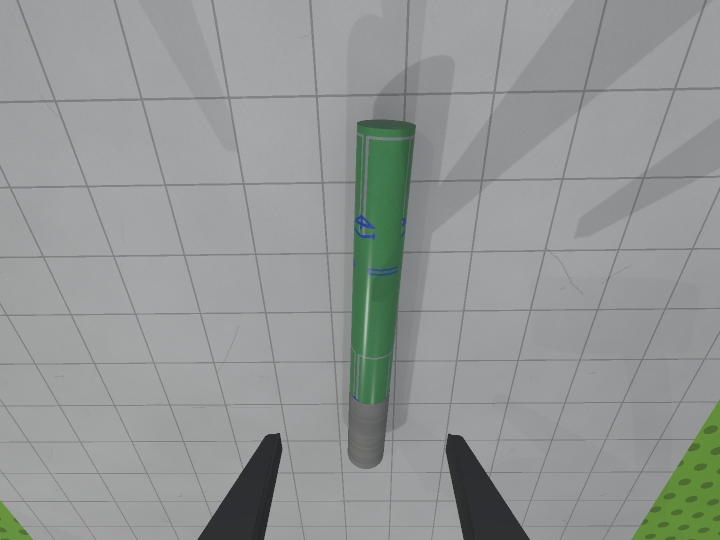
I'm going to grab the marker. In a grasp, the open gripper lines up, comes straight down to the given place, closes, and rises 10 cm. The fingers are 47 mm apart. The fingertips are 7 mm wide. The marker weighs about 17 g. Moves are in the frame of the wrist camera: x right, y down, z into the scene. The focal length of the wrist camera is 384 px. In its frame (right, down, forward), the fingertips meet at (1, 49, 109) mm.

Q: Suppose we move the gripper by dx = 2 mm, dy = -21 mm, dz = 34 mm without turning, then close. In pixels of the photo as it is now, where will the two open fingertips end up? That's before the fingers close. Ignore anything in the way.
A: (304, 345) and (430, 345)

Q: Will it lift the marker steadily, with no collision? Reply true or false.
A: true

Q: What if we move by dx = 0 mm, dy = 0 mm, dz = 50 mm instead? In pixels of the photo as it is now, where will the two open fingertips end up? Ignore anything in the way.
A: (306, 387) and (419, 387)

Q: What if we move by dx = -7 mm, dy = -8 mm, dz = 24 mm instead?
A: (274, 387) and (409, 387)
